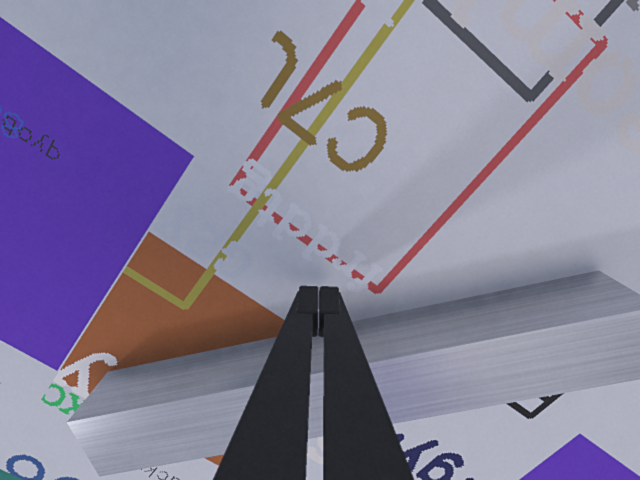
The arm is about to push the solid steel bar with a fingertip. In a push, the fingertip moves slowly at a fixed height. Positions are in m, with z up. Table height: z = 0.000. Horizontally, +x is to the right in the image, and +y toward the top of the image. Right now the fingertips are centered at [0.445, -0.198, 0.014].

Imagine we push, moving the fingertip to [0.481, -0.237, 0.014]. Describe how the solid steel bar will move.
It slides, and turns clockwise by about 15° (seen from above).

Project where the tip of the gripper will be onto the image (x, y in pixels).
[412, 386]
